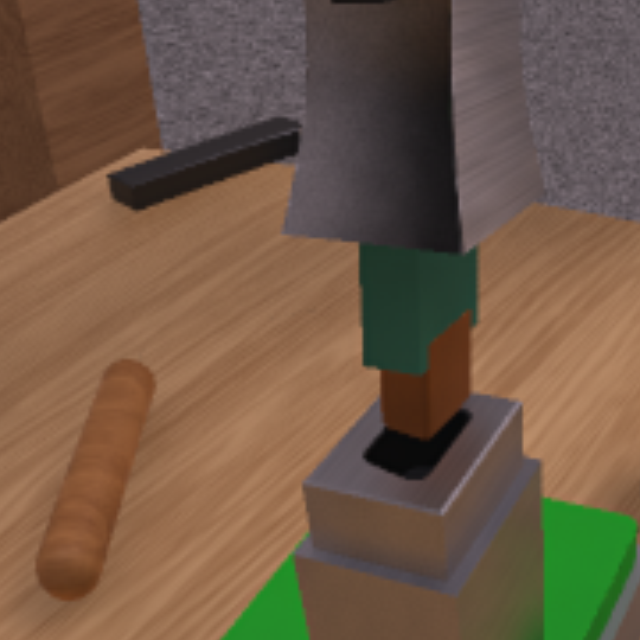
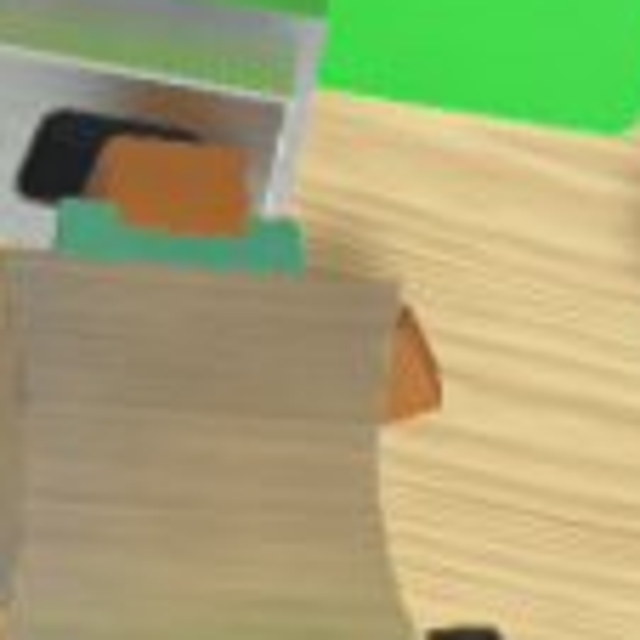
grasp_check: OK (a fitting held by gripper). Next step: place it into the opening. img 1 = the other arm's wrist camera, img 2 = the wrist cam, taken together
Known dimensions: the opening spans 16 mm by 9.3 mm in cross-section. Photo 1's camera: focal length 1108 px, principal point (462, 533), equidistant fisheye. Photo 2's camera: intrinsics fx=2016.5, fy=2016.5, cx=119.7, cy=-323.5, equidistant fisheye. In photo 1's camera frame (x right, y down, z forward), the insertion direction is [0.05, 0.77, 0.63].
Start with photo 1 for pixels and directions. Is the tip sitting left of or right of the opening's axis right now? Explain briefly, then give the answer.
Tip at (424, 412), opening at (415, 438)
Gap along the axis ≈ 1.0 mm
Pushed straight in, it lands at (425, 419)
Its miss has a component of 11.0 px right
Scale that way ≈ 7.75 px/mm
Offset = 11.0 / 7.75 = 1.4 mm
Answer: right
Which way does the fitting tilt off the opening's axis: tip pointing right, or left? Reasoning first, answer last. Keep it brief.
Tip at (424, 412)
30 mm back along its center line: (420, 188)
If it were straight, that would be at (406, 198)
The difference has a component of 15.4 px right
At about 8.51 px/mm, that's 15.4 / 8.51 = 1.8 mm
Its tail end leans asin(1.8 / 30) = 3° that way, so its tip points left
Answer: left
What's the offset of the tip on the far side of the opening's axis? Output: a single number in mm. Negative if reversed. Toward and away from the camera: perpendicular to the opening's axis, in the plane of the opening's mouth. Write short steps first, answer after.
Photo 1: tip at (424, 412), opening at (415, 438)
Photo 2: tip at (170, 179), opening at (117, 169)
Let g be the gap along the axis, d the offset away from photo 1's camera, and s the offset to the right in photo 1
s ≈ 1.4 mm
In photo 1 it looks 3.2 mm out along the axis: 0.83 g + 0.56 d = 3.2
In photo 2 it looks 4.4 mm across the axis (right is positive): 0.85 d + 0.52 s = 4.4
Solving: g = 0.9 mm, d = 4.3 mm
Answer: 4.3
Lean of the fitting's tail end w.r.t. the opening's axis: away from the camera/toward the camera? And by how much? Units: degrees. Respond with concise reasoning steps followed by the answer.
If it were straight, the fitting would be seen about 57° from end-on
It's seen about 64° from end-on
Its tail end leans 64 - 57 = 7° away from the camera, so its tip points toward the camera
Answer: away, 7°
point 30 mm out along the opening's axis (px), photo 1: (395, 221)
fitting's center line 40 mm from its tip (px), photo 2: (183, 514)
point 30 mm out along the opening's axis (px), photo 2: (62, 395)
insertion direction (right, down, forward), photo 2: [0.13, -0.31, 0.94]
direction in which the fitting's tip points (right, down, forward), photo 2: [0.00, -0.33, 0.94]
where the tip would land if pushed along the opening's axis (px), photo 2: (171, 172)
